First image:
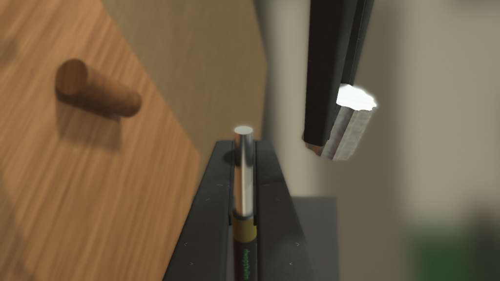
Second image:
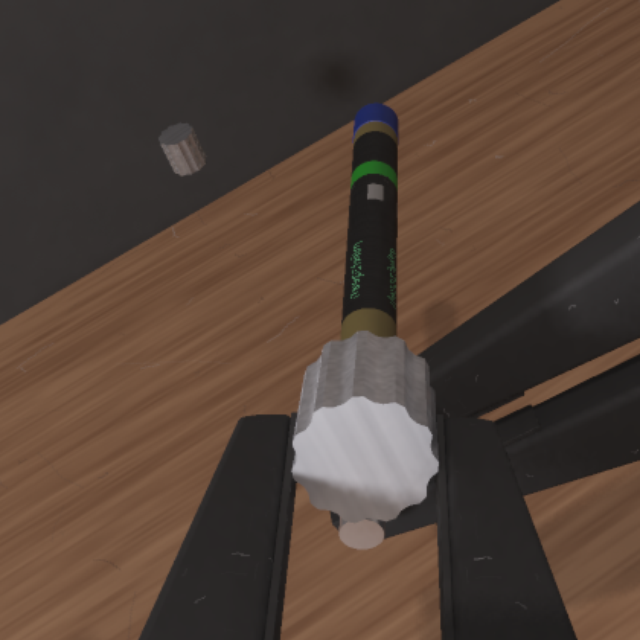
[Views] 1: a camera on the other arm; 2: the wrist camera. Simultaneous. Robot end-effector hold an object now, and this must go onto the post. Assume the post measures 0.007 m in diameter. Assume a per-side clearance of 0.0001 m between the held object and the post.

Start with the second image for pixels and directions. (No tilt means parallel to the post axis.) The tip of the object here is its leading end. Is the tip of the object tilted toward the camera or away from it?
away

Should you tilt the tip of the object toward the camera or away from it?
toward

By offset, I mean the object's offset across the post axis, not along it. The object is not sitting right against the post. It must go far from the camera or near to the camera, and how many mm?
Far from the camera, by 31.4 mm.
